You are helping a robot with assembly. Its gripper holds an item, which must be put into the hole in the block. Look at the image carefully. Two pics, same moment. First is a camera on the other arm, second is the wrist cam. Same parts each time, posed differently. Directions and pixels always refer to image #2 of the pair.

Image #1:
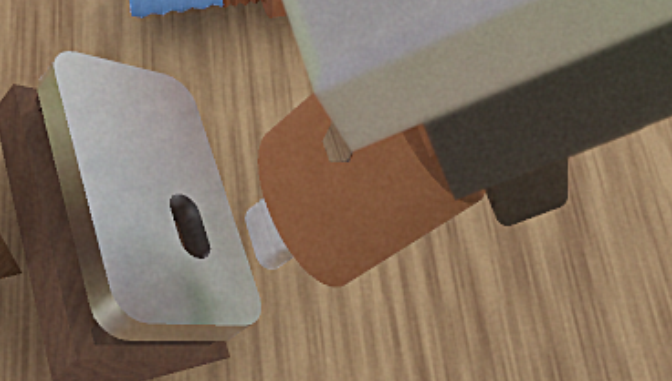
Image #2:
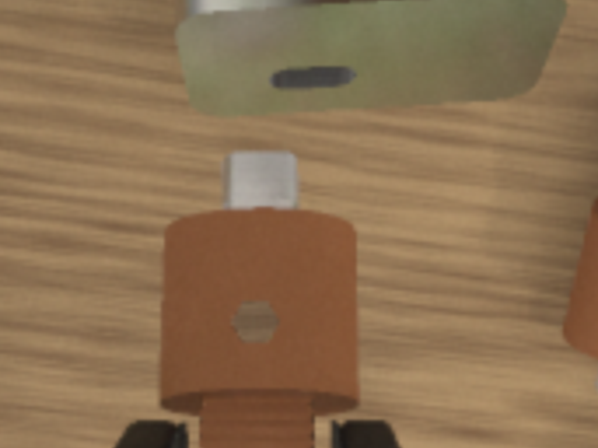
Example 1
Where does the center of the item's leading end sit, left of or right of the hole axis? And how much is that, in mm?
left, 8.8 mm

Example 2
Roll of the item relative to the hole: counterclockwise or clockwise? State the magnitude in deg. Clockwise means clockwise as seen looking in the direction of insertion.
counterclockwise, 1°

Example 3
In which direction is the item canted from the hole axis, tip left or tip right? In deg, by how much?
right, 3°

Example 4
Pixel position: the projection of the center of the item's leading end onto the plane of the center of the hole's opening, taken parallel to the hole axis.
[256, 95]

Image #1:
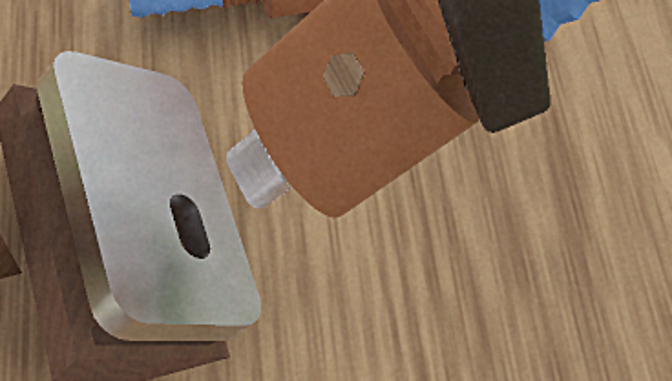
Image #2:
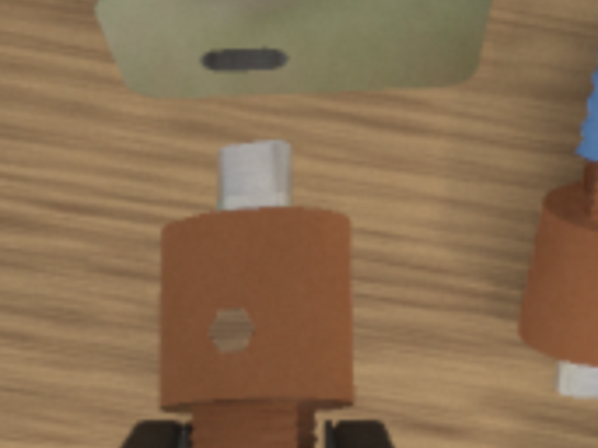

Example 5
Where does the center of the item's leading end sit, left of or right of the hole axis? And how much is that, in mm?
right, 1.6 mm

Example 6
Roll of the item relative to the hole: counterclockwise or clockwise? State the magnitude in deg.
counterclockwise, 14°

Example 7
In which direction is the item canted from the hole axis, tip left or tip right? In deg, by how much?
0°

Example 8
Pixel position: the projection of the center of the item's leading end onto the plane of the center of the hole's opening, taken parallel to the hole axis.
[254, 68]

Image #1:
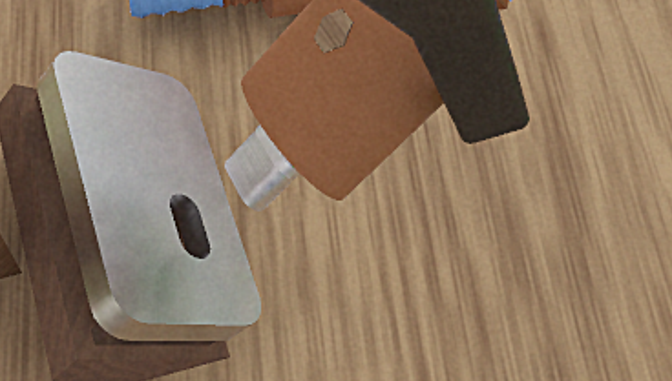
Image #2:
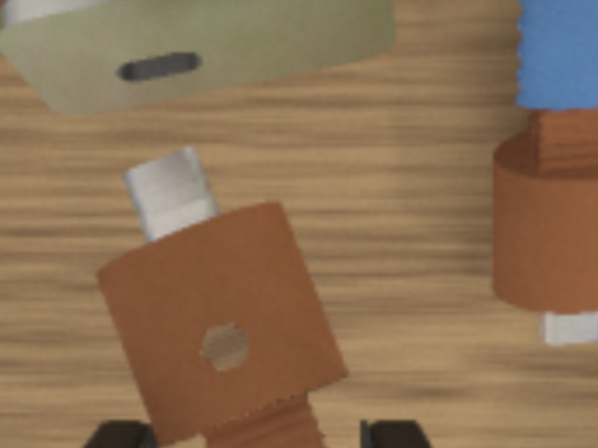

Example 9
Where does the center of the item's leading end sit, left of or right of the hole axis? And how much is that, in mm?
left, 1.7 mm

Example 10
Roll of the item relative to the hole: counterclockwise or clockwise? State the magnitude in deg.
clockwise, 5°

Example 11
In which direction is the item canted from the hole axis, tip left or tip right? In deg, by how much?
left, 14°

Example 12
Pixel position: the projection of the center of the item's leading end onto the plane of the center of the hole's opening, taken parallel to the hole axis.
[147, 67]

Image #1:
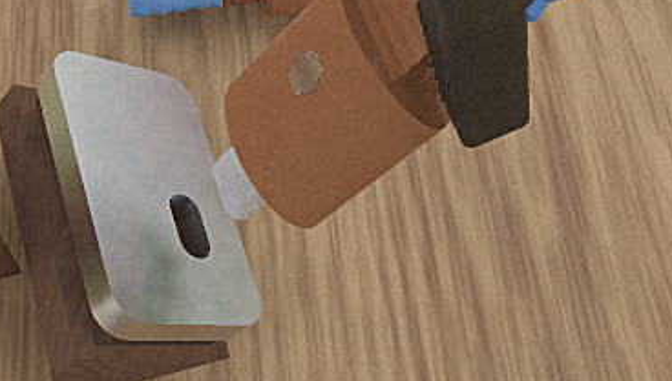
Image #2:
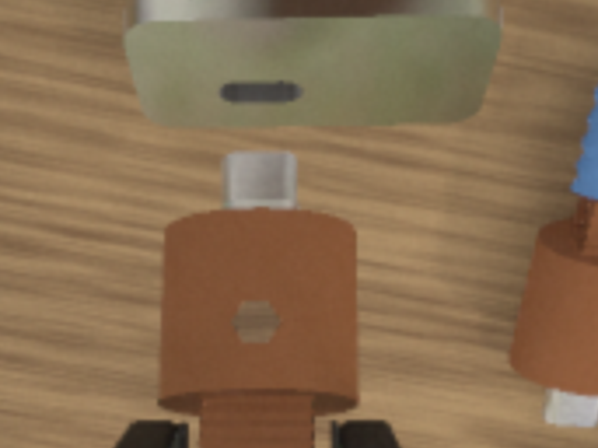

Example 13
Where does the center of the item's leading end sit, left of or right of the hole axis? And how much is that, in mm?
0.0 mm

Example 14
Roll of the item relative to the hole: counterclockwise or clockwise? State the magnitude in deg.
0°

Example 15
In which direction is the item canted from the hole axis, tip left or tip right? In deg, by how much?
0°

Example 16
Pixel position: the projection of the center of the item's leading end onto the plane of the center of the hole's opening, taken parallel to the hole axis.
[260, 92]
